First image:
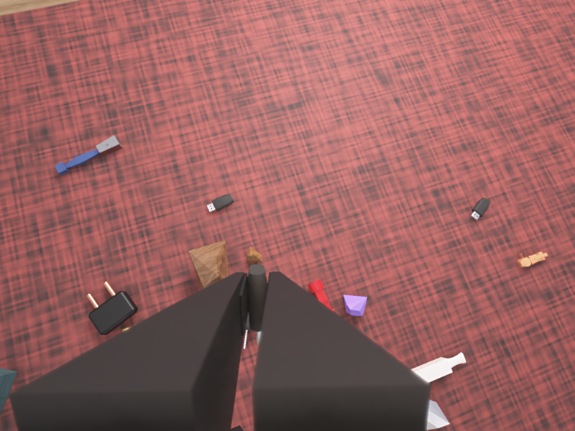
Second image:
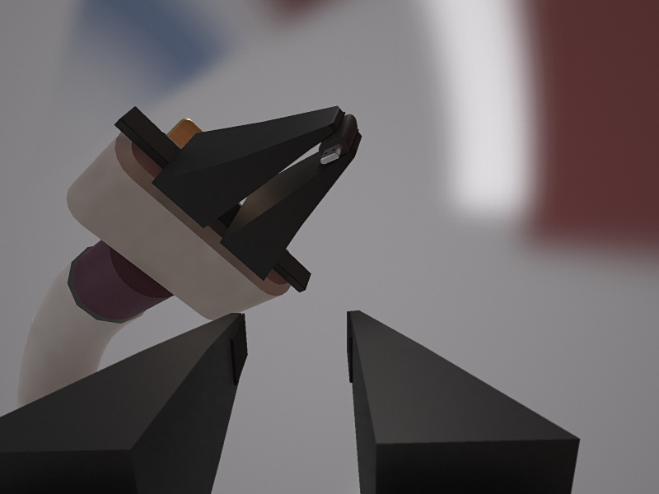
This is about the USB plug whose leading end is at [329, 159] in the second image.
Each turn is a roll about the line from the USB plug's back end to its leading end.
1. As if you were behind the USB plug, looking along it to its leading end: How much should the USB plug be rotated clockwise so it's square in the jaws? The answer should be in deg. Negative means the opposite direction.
7

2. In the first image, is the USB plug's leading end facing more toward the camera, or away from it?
Away

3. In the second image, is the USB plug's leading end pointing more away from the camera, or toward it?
Toward

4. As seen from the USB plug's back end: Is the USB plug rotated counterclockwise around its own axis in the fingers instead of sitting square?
Yes

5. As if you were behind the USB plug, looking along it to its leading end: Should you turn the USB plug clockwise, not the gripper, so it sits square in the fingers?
Yes
